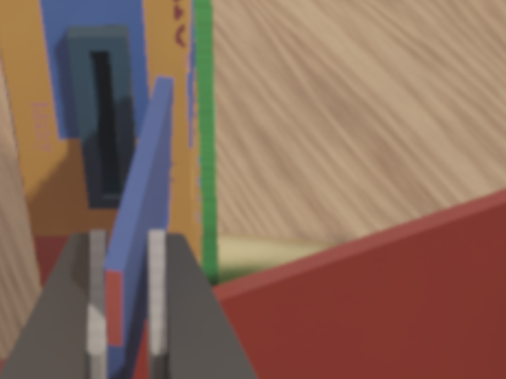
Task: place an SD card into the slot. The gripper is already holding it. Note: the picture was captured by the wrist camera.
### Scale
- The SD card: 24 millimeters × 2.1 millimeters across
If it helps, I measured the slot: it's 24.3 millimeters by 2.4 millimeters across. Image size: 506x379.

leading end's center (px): (163, 151)
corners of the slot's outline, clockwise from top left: (88, 52), (108, 52), (122, 196), (104, 196)
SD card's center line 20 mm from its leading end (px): (134, 265)
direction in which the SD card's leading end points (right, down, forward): [0.19, -0.65, 0.74]
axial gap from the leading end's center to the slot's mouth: 5.2 mm
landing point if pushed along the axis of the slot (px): (165, 125)

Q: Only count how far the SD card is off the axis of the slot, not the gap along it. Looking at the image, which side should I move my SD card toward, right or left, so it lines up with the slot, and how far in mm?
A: Left, 7.6 mm

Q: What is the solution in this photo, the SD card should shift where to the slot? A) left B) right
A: A

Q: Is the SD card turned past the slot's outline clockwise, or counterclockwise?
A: clockwise

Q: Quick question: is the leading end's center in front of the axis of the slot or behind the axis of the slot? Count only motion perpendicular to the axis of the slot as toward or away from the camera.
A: in front

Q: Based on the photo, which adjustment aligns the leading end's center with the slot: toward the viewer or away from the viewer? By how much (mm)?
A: 1.4 mm away

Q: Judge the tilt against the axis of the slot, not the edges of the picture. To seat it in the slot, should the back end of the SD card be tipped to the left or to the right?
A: right
